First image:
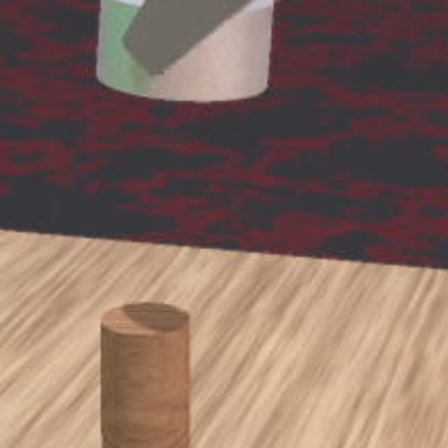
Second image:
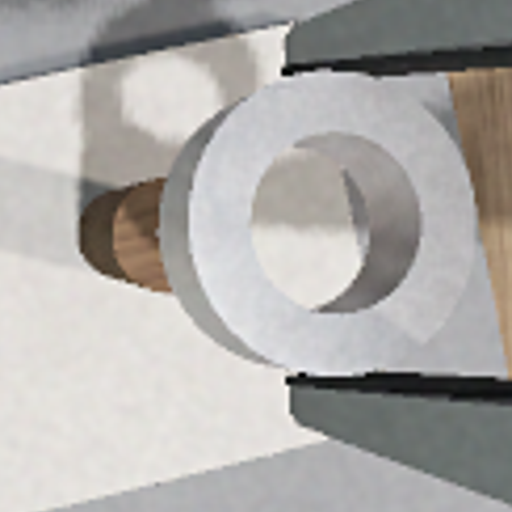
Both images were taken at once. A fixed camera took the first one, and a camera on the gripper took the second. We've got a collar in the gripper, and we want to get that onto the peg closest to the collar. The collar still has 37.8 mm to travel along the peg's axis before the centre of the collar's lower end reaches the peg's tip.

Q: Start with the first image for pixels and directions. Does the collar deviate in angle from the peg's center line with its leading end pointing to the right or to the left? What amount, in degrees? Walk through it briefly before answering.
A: Leading end at (182,80)
10 mm back along its center line: (186,15)
If it were straight, that would be at (182,15)
The difference has a component of 4.3 px to the right
At about 6.77 px/mm, that's 4.3 / 6.77 = 0.6 mm
Its tail end leans asin(0.6 / 10) = 3° that way, so its leading end points to the left
Final answer: Left, 3°

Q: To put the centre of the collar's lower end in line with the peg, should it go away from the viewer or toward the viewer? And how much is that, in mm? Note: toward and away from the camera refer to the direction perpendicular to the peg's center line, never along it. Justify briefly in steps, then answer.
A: Leading end at (182,80), peg at (145,318)
Gap along the axis ≈ 37.8 mm
Pushed straight on, it lands at (181,321)
Its miss has a component of 3.9 px toward the viewer
Scale that way ≈ 2.41 px/mm
Offset = 3.9 / 2.41 = 1.6 mm
Final answer: Away, 1.6 mm

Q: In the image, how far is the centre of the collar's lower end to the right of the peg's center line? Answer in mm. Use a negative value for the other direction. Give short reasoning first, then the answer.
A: Leading end at (182,80), peg at (145,318)
Gap along the axis ≈ 37.8 mm
Pushed straight on, it lands at (181,321)
Its miss has a component of 36.1 px to the right
Scale that way ≈ 6.56 px/mm
Offset = 36.1 / 6.56 = 5.5 mm
Final answer: 5.5

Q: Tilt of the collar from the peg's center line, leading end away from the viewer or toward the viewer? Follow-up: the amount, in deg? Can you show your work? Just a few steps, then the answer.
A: Leading end at (182,80)
10 mm back along its center line: (186,15)
If it were straight, that would be at (182,15)
The difference has a component of 0.2 px away from the viewer
At about 1.4 px/mm, that's 0.2 / 1.4 = 0.1 mm
Its tail end leans asin(0.1 / 10) = 1° that way, so its leading end points toward the viewer
Final answer: Toward, 1°
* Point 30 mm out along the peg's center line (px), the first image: (145,129)
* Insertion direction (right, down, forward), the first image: [-0.01, 0.98, 0.18]
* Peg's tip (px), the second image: (169,235)
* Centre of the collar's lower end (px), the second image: (292,228)
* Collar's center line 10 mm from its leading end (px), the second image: (326,224)
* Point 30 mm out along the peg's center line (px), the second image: (216,236)
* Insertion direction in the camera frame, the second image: [-0.11, -0.04, 0.99]
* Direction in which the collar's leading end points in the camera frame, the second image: [-0.16, 0.00, 0.99]
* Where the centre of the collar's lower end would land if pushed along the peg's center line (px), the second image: (217,229)
